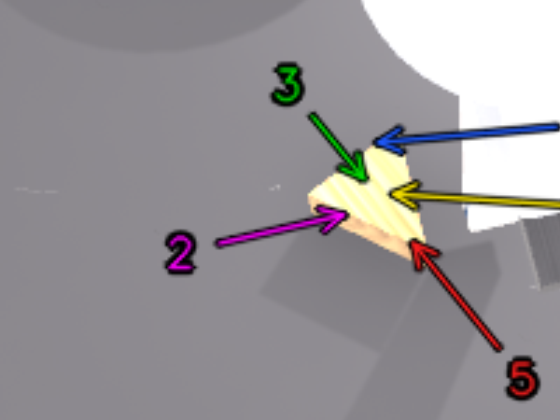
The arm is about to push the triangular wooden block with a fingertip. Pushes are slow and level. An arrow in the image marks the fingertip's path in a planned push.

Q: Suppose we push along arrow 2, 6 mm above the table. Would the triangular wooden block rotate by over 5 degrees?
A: Yes.
